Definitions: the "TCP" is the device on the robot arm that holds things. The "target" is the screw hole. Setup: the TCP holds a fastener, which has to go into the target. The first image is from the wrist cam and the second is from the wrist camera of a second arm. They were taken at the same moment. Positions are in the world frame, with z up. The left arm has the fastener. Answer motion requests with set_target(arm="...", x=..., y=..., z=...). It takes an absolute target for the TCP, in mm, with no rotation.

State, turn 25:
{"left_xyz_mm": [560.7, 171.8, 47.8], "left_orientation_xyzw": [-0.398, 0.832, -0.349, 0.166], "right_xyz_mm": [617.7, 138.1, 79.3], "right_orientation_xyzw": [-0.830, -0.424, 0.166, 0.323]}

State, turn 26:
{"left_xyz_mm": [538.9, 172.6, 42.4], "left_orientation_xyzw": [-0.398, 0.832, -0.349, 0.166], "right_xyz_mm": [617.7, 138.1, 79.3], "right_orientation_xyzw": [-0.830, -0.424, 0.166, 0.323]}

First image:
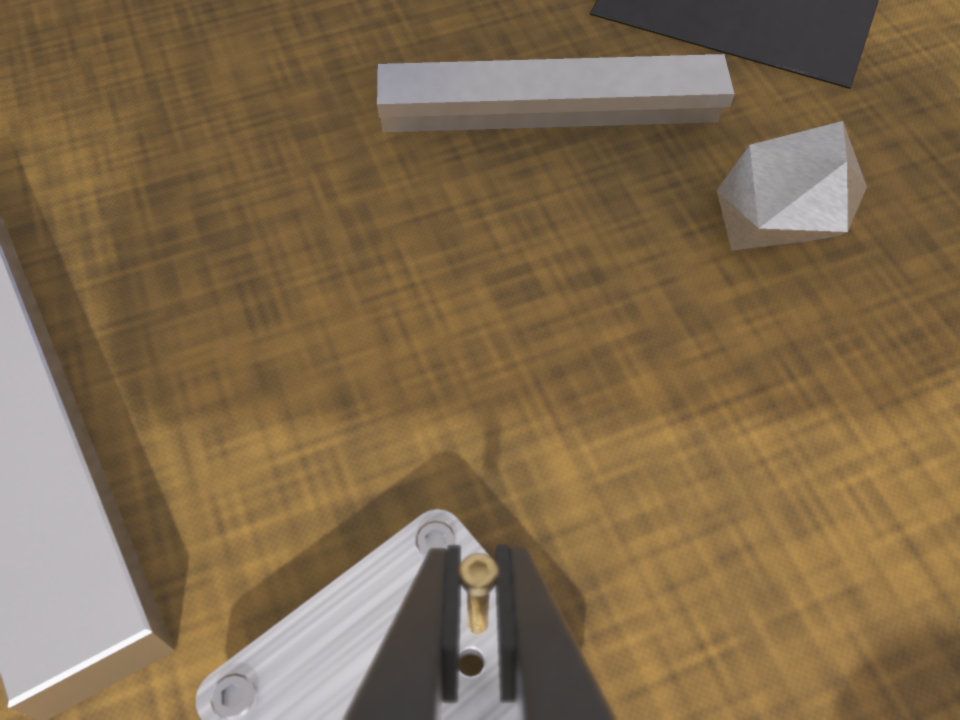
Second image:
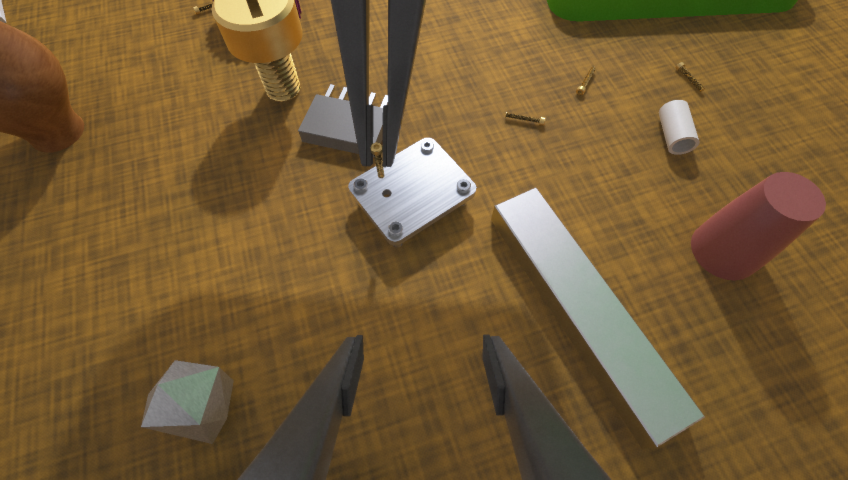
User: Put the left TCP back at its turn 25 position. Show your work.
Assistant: Now at [538.9, 172.6, 42.4]
Move by [21.8, -0.8, 5.4]
x: 538.9 + 21.8 = 560.7
y: 172.6 - 0.8 = 171.8
z: 42.4 + 5.4 = 47.8
Answer: set_target(arm="left", x=560.7, y=171.8, z=47.8)
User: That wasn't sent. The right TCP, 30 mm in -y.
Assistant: set_target(arm="right", x=617.7, y=108.1, z=79.3)
